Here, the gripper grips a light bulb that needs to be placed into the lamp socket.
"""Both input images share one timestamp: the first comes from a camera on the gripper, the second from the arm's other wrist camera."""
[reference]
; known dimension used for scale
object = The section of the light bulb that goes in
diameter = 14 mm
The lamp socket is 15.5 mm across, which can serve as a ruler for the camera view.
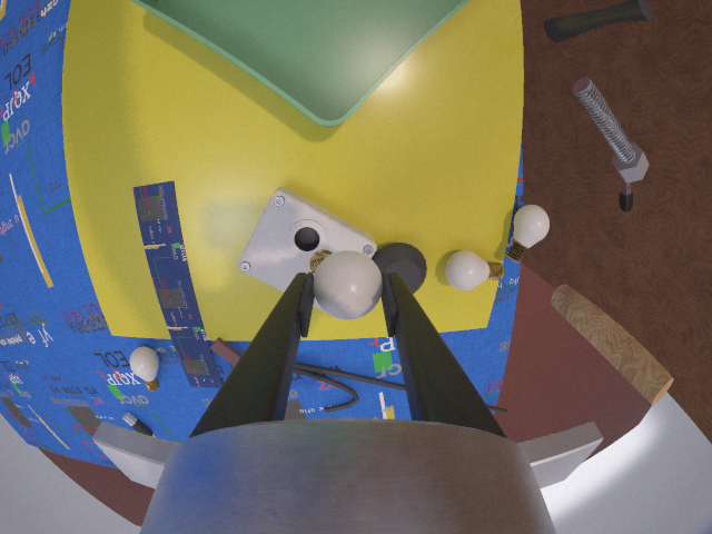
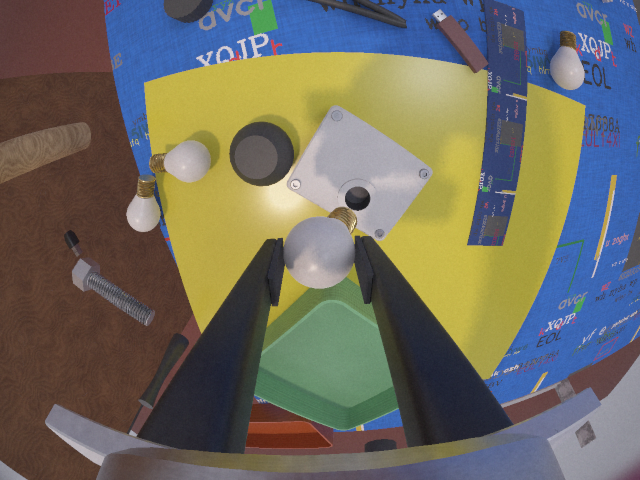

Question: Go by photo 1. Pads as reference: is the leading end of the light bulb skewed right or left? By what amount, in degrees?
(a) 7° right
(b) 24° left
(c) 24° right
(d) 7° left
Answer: b
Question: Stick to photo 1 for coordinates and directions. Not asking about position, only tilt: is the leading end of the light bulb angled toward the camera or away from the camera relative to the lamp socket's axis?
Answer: Away
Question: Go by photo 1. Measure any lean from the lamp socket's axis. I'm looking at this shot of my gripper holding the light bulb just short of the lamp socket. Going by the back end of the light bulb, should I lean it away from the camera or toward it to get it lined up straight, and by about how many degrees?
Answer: Away from the camera, 6°
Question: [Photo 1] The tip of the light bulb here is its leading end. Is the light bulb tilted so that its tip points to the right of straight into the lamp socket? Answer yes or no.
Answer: no
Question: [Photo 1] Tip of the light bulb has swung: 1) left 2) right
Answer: 1
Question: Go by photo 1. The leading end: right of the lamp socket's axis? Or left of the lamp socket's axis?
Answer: Right
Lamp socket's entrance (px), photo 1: (307, 239)
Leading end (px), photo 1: (322, 262)
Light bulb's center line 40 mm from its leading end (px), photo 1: (357, 293)
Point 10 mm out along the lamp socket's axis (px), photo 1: (306, 245)
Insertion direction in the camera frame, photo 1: [-0.09, -0.42, 0.90]
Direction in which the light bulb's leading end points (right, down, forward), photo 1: [-0.41, -0.32, 0.85]
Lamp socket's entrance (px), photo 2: (357, 198)
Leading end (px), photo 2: (344, 219)
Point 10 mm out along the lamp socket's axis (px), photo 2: (358, 204)
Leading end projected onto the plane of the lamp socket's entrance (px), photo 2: (343, 197)
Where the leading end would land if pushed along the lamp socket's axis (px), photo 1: (321, 240)
